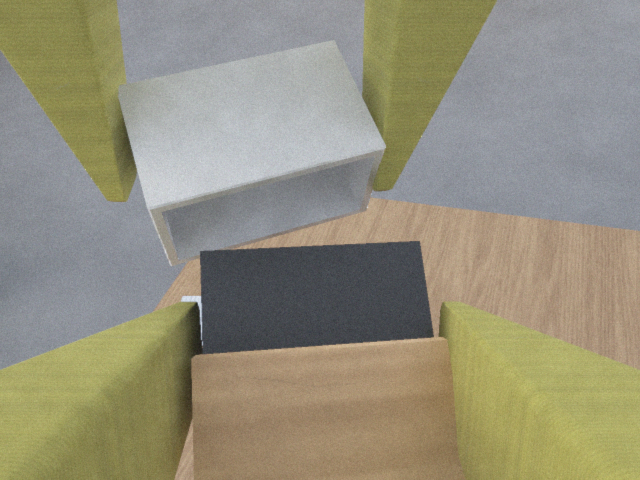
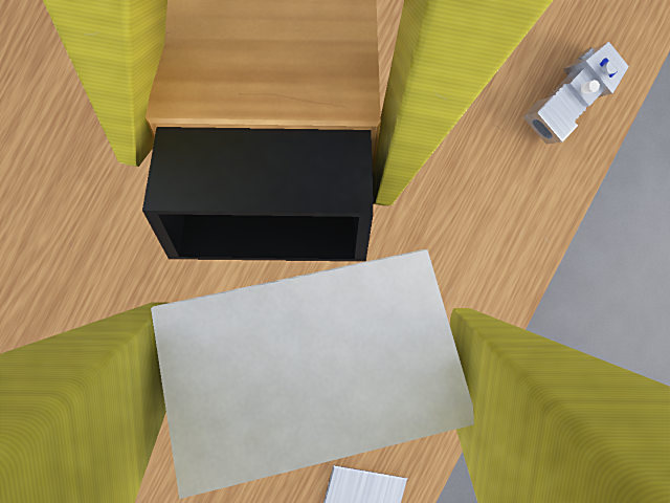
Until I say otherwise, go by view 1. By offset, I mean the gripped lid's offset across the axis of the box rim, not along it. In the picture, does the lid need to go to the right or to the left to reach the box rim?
It needs to go to the right.
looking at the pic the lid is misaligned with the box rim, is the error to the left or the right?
to the left
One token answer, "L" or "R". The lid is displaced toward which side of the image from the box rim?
L
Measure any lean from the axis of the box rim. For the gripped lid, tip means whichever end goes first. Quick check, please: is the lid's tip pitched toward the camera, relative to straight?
Yes
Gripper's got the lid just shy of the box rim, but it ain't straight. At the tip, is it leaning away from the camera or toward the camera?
Toward
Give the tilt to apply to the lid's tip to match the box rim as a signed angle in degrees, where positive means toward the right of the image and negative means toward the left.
-14.6°
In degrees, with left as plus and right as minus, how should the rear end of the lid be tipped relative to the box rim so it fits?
-14.6°
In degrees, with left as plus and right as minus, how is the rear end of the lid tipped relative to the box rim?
+14.6°
